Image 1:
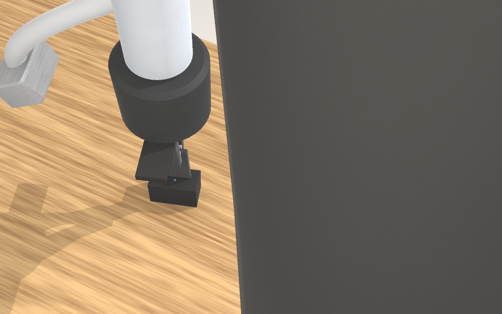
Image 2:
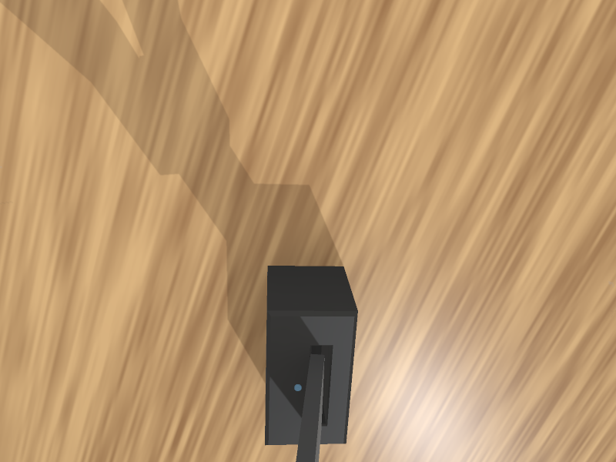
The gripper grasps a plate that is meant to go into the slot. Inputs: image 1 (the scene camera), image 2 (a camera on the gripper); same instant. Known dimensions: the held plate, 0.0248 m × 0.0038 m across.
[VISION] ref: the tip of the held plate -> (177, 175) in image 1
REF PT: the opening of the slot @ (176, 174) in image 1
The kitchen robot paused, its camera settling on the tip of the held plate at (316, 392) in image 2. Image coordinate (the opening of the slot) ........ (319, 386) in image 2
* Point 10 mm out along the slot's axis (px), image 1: (175, 168)
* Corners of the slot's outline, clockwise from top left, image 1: (162, 170), (190, 174), (189, 179), (161, 175)
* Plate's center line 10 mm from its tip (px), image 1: (176, 170)
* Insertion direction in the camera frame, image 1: [-0.07, 0.59, 0.81]
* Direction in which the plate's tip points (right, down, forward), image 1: [-0.04, 0.46, 0.89]
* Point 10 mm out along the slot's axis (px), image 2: (322, 411)
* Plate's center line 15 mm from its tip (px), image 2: (312, 431)
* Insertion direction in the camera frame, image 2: [-0.07, -0.36, 0.93]
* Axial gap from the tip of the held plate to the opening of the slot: 0.5 mm
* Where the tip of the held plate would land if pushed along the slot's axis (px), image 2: (316, 391)
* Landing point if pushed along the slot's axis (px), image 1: (177, 175)
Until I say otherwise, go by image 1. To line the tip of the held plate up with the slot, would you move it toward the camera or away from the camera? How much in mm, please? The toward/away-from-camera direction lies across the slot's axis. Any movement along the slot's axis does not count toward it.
1.1 mm away
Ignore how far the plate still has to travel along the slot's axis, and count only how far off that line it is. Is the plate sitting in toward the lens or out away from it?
in
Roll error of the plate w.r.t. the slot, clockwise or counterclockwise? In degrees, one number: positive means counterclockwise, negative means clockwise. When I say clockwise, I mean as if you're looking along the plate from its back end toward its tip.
1
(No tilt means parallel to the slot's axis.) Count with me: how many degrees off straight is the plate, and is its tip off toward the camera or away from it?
8 degrees, away from the camera.
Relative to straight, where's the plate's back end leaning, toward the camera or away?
It's leaning toward the camera.
